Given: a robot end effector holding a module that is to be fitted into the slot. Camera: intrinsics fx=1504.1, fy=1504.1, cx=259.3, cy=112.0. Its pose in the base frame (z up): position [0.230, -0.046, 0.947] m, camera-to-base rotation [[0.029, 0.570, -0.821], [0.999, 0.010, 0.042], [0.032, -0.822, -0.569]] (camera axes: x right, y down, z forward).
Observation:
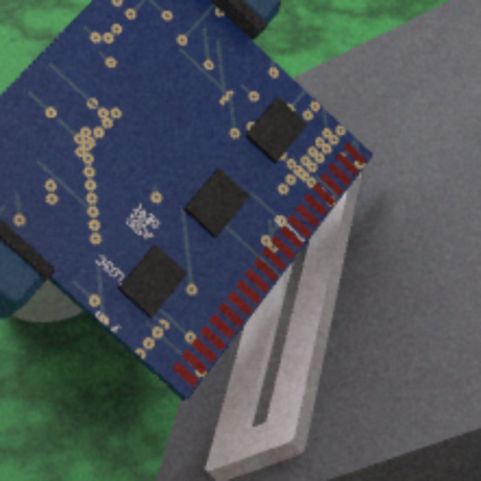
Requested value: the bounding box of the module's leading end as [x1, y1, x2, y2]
[184, 156, 372, 399]
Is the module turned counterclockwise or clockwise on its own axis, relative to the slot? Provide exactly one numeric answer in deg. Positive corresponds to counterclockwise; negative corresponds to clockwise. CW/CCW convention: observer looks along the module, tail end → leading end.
-29
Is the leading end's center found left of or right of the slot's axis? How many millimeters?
1.9 mm right
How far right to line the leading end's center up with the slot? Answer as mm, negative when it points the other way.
-1.9
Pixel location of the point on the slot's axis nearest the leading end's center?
(277, 286)
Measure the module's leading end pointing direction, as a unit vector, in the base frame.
[0.33, 0.74, -0.59]
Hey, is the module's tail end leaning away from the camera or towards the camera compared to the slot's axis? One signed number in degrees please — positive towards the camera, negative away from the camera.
-17
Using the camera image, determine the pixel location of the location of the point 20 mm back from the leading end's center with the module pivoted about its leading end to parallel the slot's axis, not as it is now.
(195, 161)
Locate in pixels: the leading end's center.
(283, 271)
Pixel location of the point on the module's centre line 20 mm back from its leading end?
(171, 168)
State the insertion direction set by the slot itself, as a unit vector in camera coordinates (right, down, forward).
[0.56, 0.73, 0.38]
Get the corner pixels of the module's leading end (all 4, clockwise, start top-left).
(367, 159), (372, 156), (189, 397), (184, 399)
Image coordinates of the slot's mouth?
(287, 298)
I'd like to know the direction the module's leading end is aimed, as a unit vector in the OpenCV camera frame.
[0.73, 0.68, 0.10]
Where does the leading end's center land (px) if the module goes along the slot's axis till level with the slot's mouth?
(293, 283)
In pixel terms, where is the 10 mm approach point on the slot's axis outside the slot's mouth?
(243, 244)
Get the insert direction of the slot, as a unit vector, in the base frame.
[0.12, 0.59, -0.80]
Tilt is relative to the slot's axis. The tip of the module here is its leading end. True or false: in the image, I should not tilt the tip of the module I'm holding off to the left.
False
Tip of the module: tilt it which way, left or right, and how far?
8° to the left
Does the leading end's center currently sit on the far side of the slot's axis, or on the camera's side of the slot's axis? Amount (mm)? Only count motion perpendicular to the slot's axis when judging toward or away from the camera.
2.1 mm to the far side
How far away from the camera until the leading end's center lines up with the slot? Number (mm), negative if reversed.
-2.1
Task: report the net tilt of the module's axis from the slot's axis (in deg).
19
